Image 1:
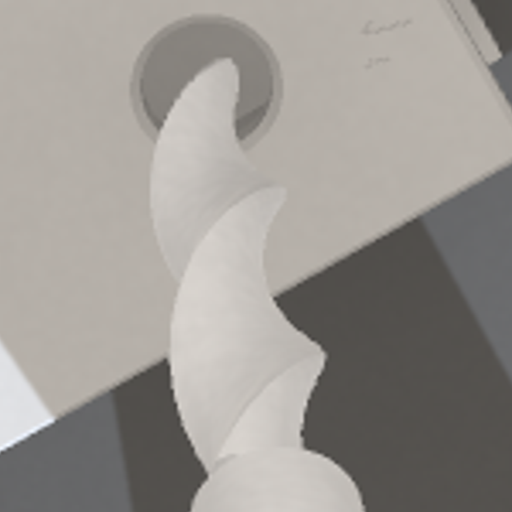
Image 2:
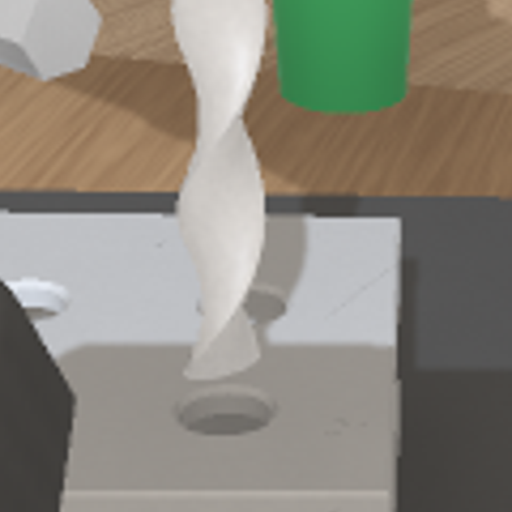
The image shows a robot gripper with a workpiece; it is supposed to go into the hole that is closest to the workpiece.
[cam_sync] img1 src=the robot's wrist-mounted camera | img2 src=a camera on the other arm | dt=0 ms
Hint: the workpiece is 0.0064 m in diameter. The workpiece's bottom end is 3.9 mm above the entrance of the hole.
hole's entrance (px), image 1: x=206, y=89
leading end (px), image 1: x=202, y=113
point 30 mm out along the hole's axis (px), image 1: x=197, y=313
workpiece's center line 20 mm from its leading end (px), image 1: x=234, y=292
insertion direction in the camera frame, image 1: [0.09, -0.47, 0.88]
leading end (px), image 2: x=222, y=364
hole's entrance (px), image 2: x=225, y=409
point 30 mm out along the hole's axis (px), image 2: x=214, y=39
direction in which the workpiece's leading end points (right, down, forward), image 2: [-0.10, 0.85, 0.52]
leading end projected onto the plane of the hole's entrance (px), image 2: x=224, y=409
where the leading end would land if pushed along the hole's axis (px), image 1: x=203, y=90

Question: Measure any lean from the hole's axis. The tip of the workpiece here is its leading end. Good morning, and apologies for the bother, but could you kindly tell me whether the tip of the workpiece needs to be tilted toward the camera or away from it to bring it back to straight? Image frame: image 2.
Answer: Toward

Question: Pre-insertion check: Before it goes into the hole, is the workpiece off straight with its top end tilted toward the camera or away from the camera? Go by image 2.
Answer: Its top end is tilted 7° toward the camera.
